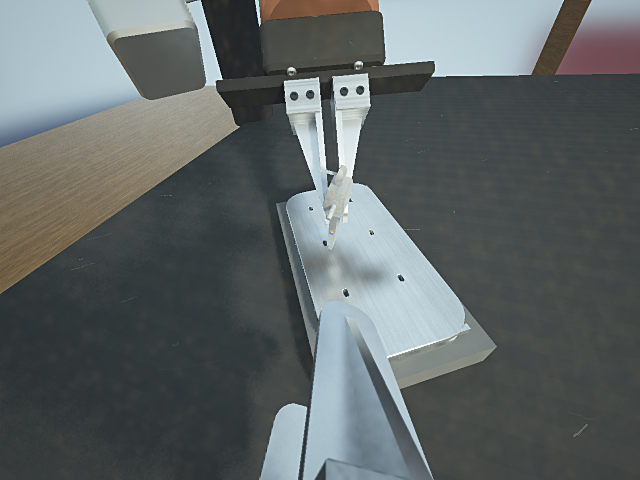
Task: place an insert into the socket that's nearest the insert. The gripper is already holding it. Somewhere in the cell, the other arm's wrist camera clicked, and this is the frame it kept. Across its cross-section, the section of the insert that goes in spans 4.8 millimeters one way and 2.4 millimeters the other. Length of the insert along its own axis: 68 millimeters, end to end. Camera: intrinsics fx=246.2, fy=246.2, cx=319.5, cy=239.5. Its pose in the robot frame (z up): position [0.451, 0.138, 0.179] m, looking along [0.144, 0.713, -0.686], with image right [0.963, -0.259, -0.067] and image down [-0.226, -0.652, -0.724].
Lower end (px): (331, 246)
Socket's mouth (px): (325, 243)
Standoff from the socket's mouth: 3.3 mm
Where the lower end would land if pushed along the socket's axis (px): (331, 249)
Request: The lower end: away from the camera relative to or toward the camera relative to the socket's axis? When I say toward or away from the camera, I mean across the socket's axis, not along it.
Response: Toward
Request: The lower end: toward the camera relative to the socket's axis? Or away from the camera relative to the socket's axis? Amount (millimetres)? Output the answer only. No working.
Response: Toward, 6.8 mm
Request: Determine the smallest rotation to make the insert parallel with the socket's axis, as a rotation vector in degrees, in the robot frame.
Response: [-16, -1, 0]
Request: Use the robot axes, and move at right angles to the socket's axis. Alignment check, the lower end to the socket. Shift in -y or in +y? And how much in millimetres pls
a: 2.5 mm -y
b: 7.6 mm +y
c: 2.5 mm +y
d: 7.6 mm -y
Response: b
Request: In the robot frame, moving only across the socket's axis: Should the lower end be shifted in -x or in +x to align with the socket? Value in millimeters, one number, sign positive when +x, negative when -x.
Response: -2.1
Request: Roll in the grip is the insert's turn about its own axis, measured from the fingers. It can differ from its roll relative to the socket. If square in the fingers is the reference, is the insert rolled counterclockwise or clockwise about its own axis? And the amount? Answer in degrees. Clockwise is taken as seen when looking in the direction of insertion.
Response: Unclear from this view: somewhere between 58° clockwise and 10° clockwise. I'd look again from closer, or from another side.
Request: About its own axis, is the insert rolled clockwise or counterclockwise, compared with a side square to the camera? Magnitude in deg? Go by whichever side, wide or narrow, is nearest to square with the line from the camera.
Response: Hard to tell from this view: somewhere between 31° clockwise and 17° counterclockwise. A closer look or another angle would help.
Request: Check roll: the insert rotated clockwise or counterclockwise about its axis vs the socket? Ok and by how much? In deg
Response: Hard to tell from this view: somewhere between 63° clockwise and 15° clockwise. I'd look again from closer, or from another side.
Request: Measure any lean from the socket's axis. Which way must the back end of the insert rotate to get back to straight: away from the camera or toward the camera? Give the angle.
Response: Away from the camera, 16°
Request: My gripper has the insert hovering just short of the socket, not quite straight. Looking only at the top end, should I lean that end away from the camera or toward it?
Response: Away from the camera.
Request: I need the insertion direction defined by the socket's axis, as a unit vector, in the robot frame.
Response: [0.00, 0.00, -1.00]
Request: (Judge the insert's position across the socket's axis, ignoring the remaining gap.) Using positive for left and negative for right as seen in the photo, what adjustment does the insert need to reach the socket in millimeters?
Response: +3.9 mm
